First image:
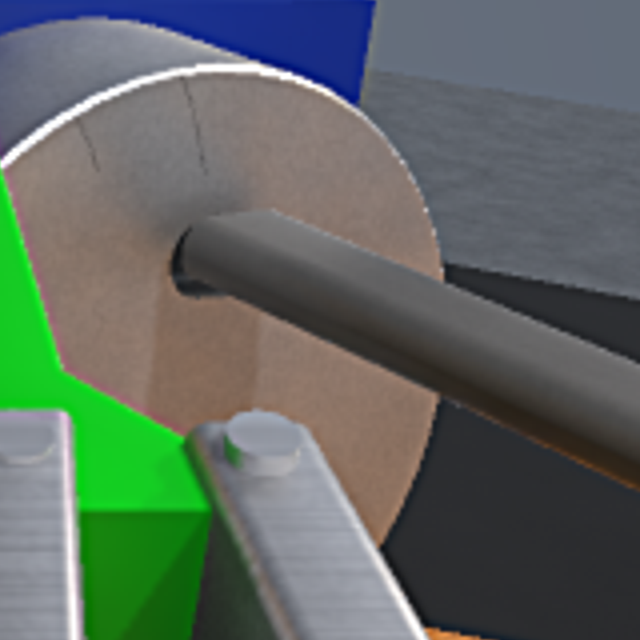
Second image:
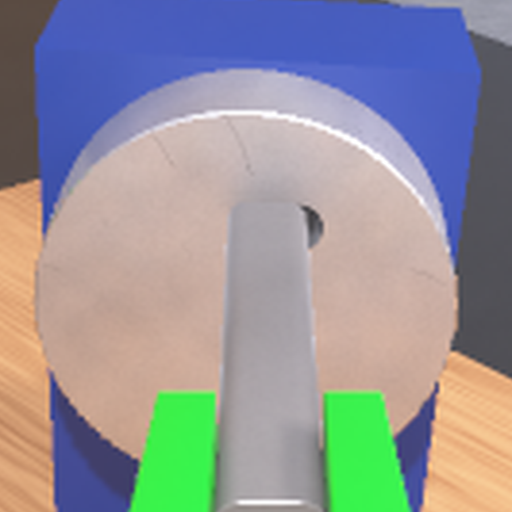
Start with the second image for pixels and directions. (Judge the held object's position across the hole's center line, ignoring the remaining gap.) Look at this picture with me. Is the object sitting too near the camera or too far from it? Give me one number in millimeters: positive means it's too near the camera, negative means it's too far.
+2.4 mm
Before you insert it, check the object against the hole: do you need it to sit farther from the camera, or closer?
Farther
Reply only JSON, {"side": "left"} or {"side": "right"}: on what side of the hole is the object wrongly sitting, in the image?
{"side": "left"}
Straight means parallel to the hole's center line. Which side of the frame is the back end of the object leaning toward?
Right
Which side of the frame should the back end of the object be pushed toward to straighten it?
Left
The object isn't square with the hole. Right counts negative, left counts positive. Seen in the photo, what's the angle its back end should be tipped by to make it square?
2°
